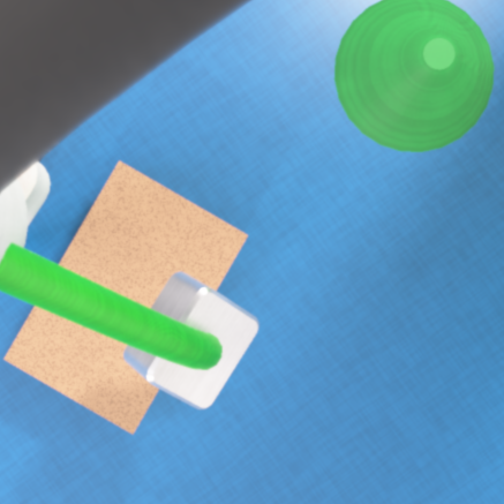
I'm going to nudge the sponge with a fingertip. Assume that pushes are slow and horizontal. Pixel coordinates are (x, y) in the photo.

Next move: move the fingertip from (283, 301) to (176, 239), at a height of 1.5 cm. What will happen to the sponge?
It slides, and turns counterclockwise by about 20° (seen from above).

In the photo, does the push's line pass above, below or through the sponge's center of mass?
Above it

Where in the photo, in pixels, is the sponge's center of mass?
(127, 296)
